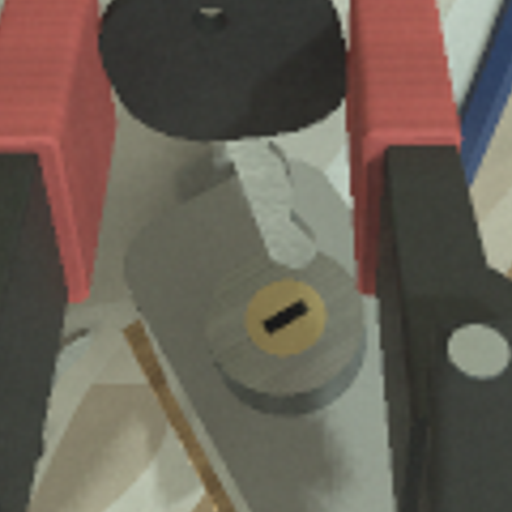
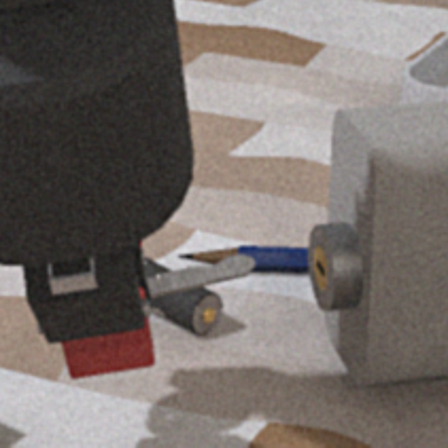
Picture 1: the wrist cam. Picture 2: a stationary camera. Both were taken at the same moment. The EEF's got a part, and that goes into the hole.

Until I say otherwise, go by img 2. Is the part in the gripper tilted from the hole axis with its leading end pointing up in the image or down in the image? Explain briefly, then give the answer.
Leading end at (253, 262)
30 mm back along its center line: (155, 284)
If it were straight, that would be at (153, 272)
The difference has a component of 12.3 px down in the image
At about 3.57 px/mm, that's 12.3 / 3.57 = 3.4 mm
Its tail end leans asin(3.4 / 30) = 7° that way, so its leading end points up in the image
So: Up

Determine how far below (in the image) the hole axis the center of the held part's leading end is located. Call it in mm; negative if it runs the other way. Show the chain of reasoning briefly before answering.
Leading end at (253, 262), hole at (320, 268)
Gap along the axis ≈ 20.0 mm
Pushed straight in, it lands at (318, 256)
Its miss has a component of 12.1 px up in the image
Scale that way ≈ 3.47 px/mm
Offset = 12.1 / 3.47 = 3.5 mm
So: -3.5

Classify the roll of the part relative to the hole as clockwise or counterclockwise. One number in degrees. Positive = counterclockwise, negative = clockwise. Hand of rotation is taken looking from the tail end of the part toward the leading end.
-30
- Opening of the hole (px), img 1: (285, 317)
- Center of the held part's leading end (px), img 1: (298, 262)
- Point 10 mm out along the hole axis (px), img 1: (280, 288)
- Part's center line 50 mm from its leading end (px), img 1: (218, 35)
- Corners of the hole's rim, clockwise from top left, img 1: (260, 322), (302, 298), (310, 311), (268, 335)
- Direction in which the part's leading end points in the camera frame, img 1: [0.15, 0.65, 0.75]
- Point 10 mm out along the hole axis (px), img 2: (288, 271)
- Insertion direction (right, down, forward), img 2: [0.96, -0.03, 0.27]
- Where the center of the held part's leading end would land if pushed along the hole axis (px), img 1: (307, 321)

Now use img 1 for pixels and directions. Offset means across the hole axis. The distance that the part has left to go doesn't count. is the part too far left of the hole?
no

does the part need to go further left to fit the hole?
yes

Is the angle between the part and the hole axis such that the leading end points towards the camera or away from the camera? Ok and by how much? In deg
Towards, 3°

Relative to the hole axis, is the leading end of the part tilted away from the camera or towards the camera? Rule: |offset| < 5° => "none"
none
